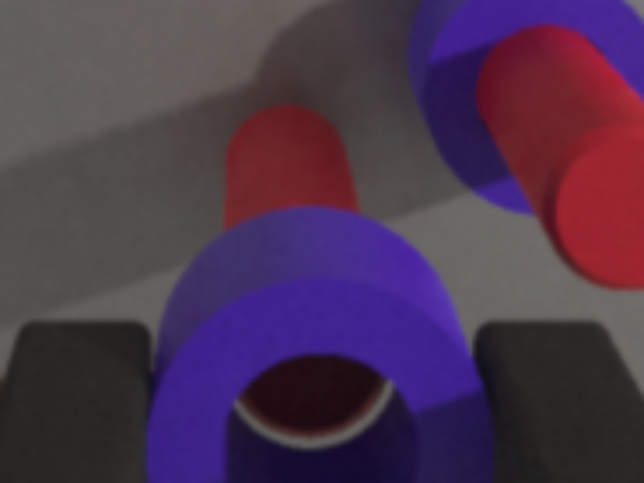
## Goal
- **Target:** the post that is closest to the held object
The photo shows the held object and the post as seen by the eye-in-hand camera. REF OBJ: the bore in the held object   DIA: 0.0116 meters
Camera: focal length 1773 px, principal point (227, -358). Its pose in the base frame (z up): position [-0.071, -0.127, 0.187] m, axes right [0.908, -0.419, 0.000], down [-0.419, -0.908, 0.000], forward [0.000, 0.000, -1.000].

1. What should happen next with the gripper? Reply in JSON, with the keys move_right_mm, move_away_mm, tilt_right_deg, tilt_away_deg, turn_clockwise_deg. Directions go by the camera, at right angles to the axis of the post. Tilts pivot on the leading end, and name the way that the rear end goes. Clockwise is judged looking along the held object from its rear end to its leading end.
{"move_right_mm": -0.1, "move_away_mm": 0.1, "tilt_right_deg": 0, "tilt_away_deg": 0, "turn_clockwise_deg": 0}

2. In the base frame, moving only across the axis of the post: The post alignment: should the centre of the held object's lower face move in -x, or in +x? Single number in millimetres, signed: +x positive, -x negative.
-0.1

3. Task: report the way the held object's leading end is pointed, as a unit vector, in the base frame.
[0.00, 0.00, -1.00]

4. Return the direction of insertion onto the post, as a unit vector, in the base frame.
[0.00, 0.00, -1.00]
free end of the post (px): (308, 359)
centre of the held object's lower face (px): (309, 359)
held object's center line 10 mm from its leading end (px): (317, 426)
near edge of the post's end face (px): (300, 287)

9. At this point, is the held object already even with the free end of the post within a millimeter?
yes
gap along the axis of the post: 0.2 mm
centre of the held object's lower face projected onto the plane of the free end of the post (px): (309, 358)
